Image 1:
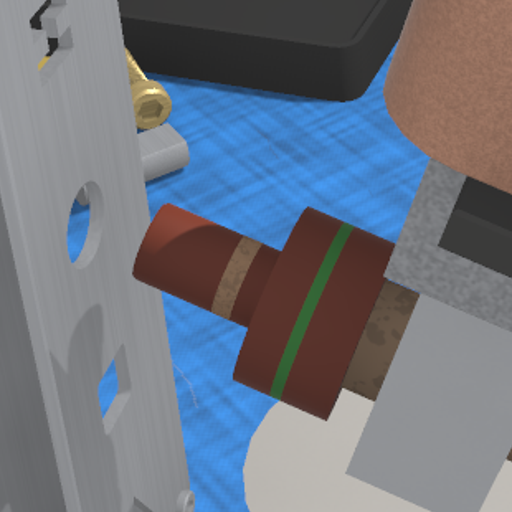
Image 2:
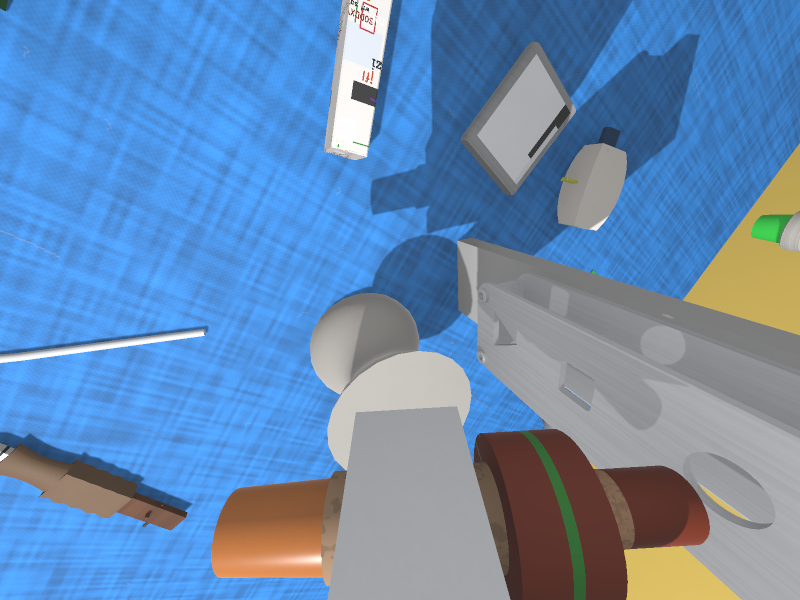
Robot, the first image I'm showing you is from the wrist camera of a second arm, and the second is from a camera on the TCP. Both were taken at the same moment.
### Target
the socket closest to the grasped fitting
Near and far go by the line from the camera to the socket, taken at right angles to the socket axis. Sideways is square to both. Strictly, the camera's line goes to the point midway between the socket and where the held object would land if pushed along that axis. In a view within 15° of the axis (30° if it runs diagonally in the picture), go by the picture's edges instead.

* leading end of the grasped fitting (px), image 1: [149, 239]
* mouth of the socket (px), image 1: [86, 224]
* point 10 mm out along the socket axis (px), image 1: [145, 232]
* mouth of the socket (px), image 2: [724, 488]
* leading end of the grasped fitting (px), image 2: [677, 502]
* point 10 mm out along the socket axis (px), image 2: [691, 509]
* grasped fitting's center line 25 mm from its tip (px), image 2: [550, 510]
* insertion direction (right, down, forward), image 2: [0.93, -0.22, 0.29]
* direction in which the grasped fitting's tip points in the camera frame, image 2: [1.00, -0.06, 0.00]
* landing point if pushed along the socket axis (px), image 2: [711, 482]
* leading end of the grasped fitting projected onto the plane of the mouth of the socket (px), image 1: [89, 232]
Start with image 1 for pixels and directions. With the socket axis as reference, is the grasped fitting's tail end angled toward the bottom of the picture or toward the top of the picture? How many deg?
16 degrees down
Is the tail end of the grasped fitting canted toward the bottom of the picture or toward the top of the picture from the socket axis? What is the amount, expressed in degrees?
16 degrees down
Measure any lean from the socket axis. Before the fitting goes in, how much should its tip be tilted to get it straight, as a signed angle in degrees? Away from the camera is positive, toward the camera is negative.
+11°
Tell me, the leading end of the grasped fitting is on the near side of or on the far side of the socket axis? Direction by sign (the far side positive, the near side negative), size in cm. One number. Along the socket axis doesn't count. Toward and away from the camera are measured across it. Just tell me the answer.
0.17
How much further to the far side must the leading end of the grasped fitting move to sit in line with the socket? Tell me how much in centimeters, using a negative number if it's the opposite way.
-0.17
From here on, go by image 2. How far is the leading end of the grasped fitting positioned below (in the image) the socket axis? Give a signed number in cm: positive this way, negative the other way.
-0.16
